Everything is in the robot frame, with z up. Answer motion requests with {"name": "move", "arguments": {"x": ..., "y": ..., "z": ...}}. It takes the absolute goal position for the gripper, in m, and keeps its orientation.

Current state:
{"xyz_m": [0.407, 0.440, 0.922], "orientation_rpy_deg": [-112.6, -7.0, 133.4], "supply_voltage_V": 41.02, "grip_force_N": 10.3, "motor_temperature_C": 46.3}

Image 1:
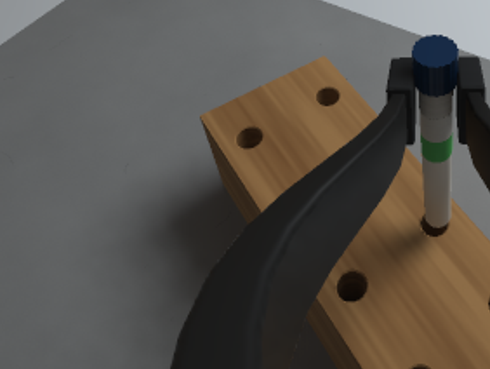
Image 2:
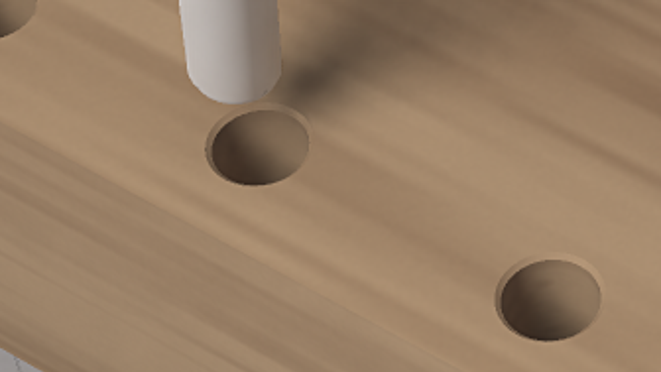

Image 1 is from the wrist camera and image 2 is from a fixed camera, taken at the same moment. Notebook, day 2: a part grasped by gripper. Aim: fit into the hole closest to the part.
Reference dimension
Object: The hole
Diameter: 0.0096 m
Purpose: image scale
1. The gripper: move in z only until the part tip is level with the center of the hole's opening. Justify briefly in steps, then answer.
Now at [0.407, 0.440, 0.922]
Move by [0.000, 0.000, -0.009]
x: 0.407 + 0.000 = 0.407
y: 0.440 + 0.000 = 0.440
z: 0.922 - 0.009 = 0.913
=> {"name": "move", "arguments": {"x": 0.407, "y": 0.440, "z": 0.913}}
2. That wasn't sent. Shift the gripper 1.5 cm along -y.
{"name": "move", "arguments": {"x": 0.407, "y": 0.425, "z": 0.922}}
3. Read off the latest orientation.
[-112.6, -7.0, 133.4]
